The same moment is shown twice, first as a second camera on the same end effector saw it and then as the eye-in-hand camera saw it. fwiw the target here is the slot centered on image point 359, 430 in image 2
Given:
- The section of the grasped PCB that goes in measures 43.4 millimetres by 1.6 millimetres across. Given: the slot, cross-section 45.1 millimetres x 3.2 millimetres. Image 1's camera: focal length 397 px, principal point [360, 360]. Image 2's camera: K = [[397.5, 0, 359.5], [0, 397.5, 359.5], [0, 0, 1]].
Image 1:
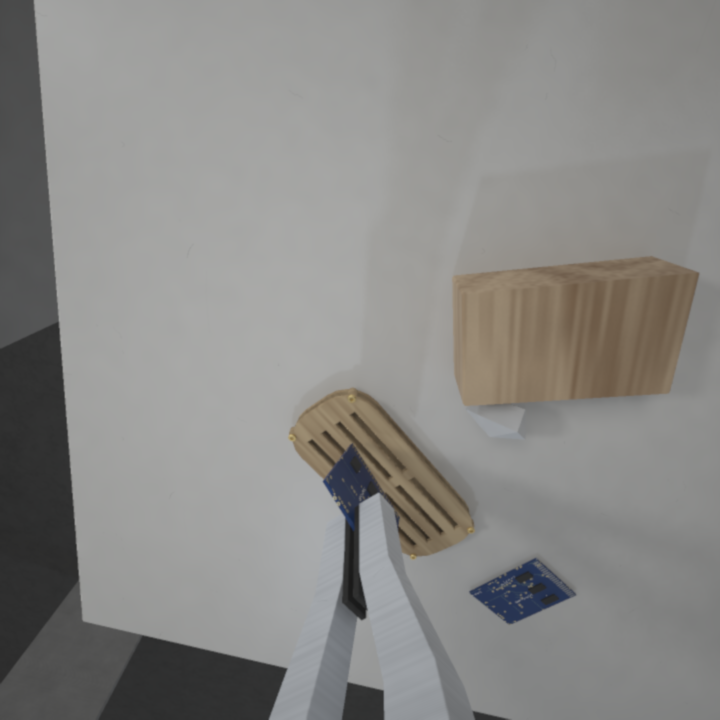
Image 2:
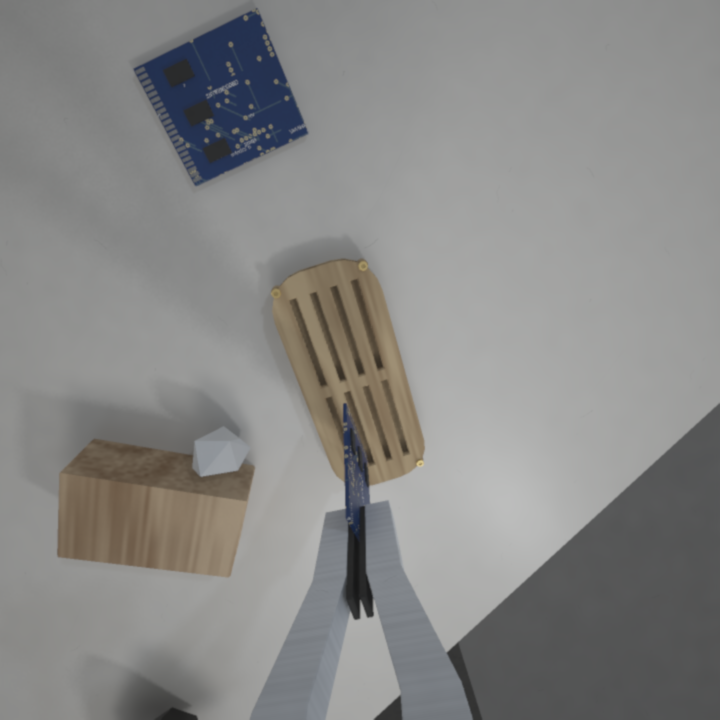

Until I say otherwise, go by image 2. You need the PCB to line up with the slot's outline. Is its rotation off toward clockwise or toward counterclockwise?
It's off toward clockwise.
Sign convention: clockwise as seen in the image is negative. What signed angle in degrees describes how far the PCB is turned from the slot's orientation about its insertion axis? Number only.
-2
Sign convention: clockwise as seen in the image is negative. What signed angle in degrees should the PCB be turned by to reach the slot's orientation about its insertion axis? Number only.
2
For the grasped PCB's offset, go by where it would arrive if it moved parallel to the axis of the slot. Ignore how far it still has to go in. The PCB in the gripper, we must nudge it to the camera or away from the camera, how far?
Away from the camera, 8.0 mm.
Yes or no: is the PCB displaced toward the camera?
Yes
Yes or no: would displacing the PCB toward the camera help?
No
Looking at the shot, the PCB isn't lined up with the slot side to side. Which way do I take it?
Right
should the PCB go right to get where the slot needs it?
yes
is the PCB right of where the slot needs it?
no
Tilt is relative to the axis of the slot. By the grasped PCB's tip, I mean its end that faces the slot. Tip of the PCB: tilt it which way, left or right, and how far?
5° to the left
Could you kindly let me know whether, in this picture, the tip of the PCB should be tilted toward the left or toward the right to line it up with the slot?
The tip should be tilted toward the left.
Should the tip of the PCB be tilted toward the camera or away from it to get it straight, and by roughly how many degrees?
Away from the camera, 23°
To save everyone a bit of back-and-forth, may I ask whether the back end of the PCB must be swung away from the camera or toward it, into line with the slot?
Toward
